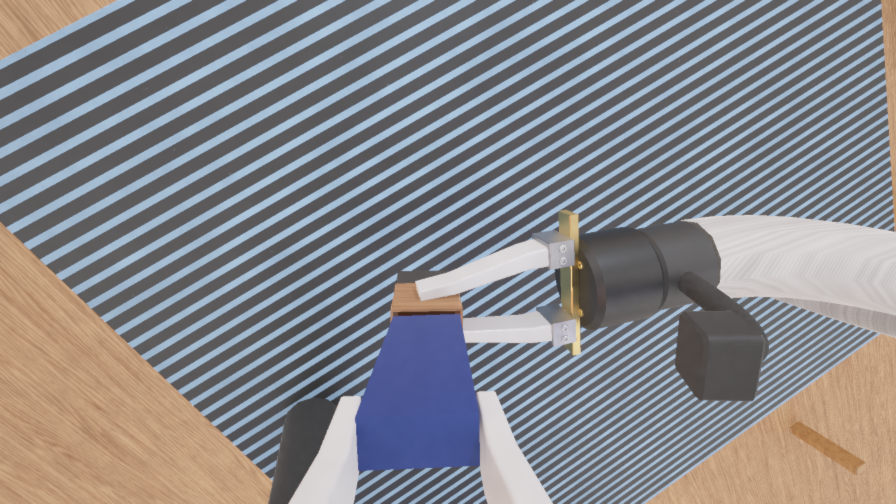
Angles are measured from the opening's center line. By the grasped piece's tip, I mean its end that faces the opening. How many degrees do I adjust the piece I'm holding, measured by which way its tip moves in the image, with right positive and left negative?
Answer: -1.9°
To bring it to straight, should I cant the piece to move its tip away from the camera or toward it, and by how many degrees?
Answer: Tip toward the camera, 8.6°
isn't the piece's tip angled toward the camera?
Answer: no
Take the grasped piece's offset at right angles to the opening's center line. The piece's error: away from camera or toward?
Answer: Toward the camera.
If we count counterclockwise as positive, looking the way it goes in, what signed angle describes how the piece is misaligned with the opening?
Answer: 1.8°
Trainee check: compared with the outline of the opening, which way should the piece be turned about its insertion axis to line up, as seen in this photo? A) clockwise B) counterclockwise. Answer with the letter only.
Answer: A
